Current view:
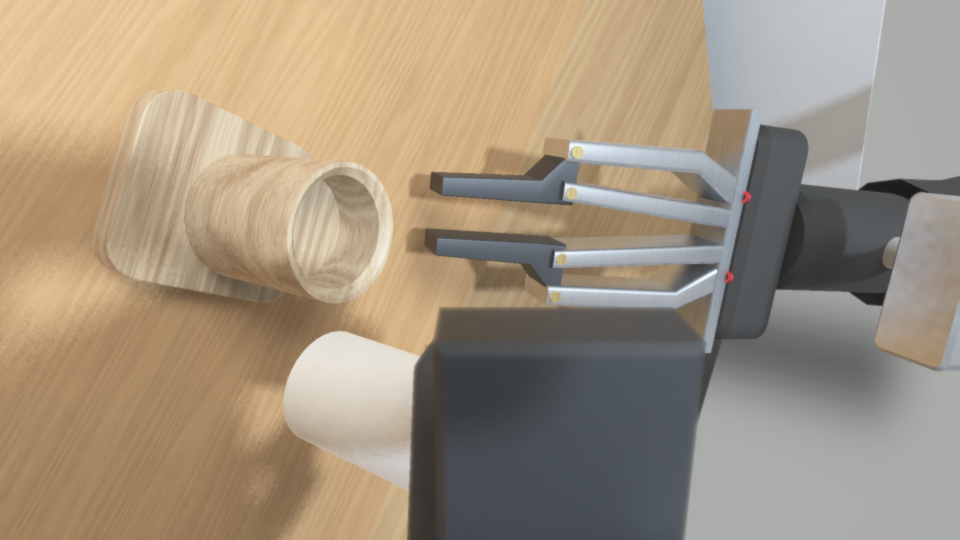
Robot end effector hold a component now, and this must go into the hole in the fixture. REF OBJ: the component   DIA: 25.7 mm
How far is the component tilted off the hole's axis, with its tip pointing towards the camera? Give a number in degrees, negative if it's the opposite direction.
+1.2
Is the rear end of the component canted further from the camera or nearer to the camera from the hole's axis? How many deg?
Further, 1.2 degrees
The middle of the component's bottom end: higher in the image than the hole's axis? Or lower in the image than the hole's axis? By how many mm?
Lower, 35.5 mm
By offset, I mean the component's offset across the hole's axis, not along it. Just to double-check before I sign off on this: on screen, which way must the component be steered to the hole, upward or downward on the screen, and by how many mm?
Upward, 35.5 mm
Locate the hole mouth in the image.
[345, 233]
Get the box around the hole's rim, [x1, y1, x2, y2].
[299, 175, 384, 290]
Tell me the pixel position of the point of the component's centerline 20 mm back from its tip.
[394, 412]
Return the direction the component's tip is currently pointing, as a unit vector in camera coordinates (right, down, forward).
[-0.83, -0.18, 0.52]
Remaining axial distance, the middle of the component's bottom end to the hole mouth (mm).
7.4 mm
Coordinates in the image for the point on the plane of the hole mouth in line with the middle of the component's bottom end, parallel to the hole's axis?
[307, 377]
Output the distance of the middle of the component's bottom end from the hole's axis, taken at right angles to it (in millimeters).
35.5 mm
